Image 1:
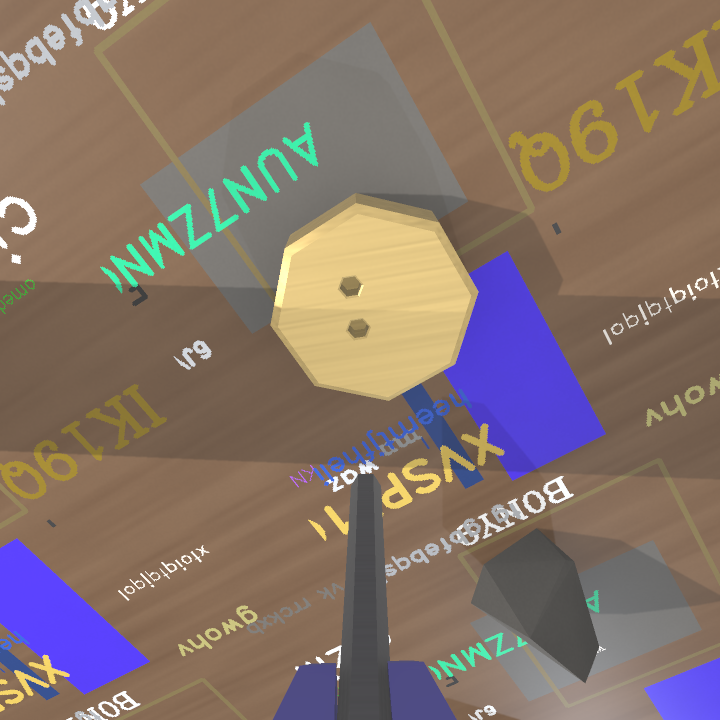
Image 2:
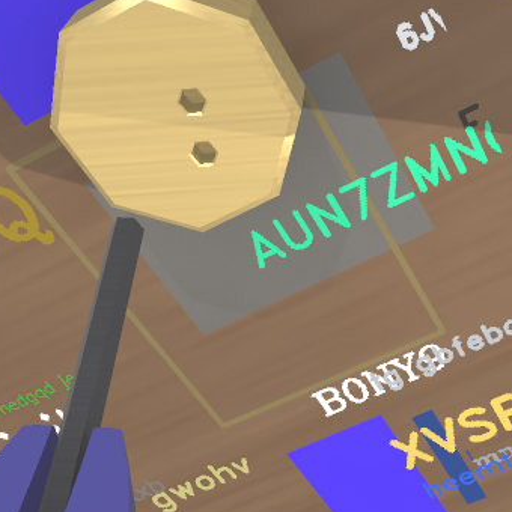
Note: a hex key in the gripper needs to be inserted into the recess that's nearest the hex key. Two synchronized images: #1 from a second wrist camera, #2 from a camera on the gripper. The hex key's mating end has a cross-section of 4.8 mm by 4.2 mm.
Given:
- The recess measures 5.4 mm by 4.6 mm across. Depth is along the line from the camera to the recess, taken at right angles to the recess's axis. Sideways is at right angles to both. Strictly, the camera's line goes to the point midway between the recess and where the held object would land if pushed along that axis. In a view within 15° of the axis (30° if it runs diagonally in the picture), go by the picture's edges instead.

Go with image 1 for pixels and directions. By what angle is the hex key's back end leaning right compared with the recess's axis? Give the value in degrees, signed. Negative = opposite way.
-1.0
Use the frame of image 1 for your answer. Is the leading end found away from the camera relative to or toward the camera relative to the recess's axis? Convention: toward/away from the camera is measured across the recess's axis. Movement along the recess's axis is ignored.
Away
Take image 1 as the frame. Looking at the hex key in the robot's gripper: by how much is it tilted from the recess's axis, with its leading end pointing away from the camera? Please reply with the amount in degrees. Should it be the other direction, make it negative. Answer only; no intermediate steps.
10.9
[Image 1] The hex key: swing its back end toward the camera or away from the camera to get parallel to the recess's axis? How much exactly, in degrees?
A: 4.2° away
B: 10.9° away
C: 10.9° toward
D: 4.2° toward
B
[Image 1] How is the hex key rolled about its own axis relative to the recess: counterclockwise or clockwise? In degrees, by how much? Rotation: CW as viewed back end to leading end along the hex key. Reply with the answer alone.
Clockwise, 8.3°
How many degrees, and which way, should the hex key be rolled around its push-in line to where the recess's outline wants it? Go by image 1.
8.3° counterclockwise.
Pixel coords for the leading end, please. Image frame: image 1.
[365, 485]
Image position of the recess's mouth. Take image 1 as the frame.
[358, 329]
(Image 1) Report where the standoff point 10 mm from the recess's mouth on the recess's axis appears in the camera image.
[358, 344]
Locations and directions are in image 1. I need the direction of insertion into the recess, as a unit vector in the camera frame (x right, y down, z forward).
[-0.01, -0.41, 0.91]
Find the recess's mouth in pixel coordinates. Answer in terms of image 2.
[192, 102]
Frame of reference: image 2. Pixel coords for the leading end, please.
[128, 227]
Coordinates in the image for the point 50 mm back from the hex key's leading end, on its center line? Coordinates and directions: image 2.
[63, 498]
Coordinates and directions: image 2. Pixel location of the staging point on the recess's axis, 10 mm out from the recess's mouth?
[184, 121]
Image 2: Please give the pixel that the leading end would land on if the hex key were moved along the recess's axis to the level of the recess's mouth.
[187, 85]
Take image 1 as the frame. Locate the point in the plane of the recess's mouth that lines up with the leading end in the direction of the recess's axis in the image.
[361, 341]
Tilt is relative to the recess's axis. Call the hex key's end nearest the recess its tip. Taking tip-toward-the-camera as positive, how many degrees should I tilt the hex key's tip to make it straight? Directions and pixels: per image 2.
-9.5 degrees
